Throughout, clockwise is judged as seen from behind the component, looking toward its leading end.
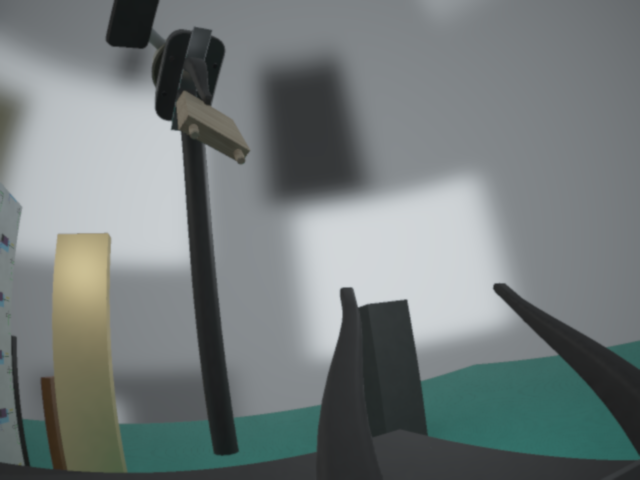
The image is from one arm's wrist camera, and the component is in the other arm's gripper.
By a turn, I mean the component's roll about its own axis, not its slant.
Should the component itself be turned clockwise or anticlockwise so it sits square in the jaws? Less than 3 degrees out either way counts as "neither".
clockwise
